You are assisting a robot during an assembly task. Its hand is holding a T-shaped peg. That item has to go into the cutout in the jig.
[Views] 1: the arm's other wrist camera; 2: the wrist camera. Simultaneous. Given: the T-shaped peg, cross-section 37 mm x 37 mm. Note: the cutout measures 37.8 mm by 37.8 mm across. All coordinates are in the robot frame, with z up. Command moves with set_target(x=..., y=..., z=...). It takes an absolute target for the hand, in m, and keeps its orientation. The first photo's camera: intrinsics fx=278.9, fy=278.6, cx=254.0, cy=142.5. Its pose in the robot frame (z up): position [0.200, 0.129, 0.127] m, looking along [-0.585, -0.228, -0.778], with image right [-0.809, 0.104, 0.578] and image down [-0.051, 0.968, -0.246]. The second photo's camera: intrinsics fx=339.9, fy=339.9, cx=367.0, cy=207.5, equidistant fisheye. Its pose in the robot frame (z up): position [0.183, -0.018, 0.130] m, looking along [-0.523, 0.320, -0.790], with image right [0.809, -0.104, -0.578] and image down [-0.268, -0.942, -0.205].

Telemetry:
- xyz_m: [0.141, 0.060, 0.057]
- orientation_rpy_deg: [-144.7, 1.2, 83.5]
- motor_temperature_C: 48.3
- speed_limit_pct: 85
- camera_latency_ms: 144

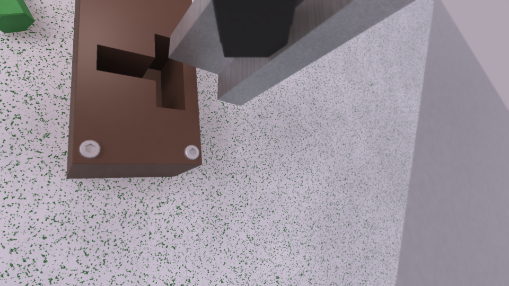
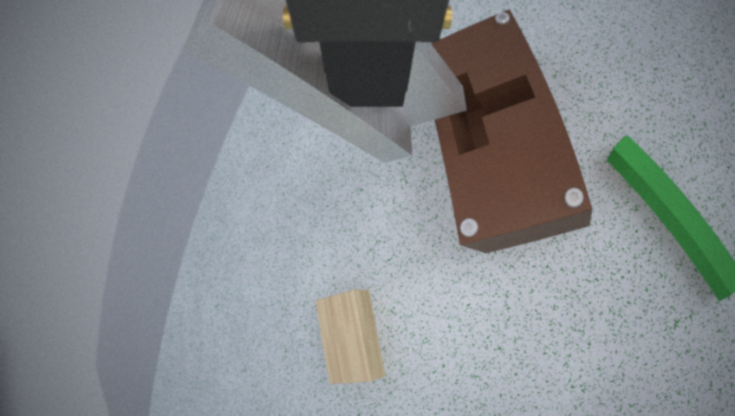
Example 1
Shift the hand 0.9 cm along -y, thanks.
set_target(x=0.141, y=0.051, z=0.057)
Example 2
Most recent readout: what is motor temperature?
48.3 C
